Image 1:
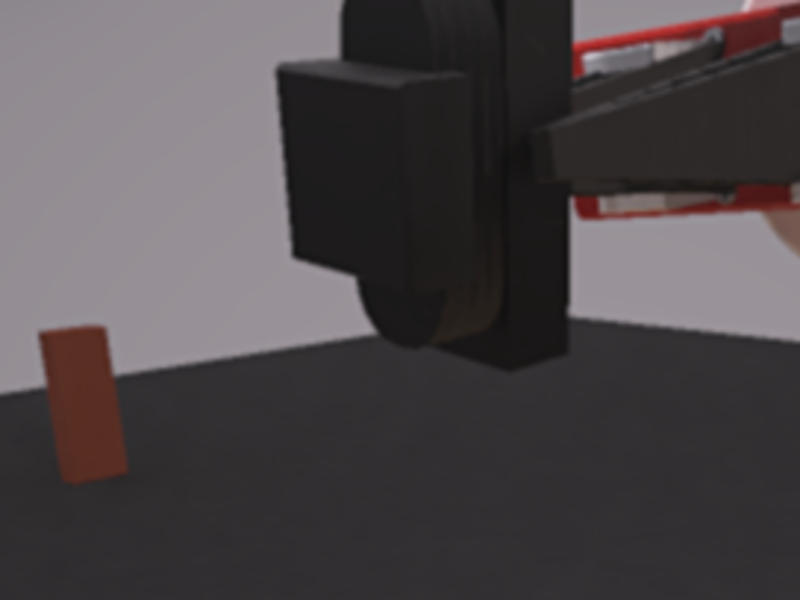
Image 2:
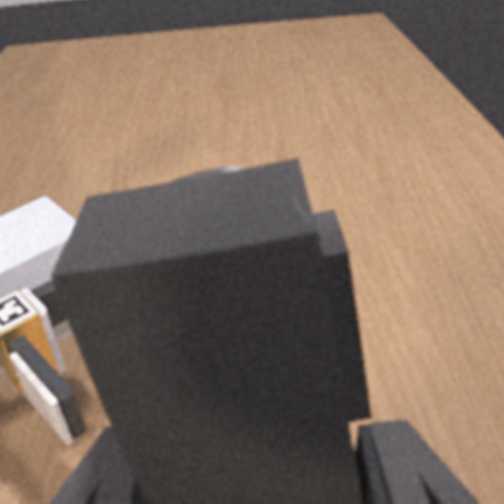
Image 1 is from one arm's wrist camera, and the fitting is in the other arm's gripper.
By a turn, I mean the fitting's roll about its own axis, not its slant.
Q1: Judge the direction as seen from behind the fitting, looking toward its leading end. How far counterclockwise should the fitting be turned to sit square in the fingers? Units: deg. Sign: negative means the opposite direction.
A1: -11

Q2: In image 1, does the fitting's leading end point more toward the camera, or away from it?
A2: Toward

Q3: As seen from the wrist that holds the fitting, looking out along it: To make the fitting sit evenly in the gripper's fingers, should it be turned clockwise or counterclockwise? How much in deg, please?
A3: 11° clockwise
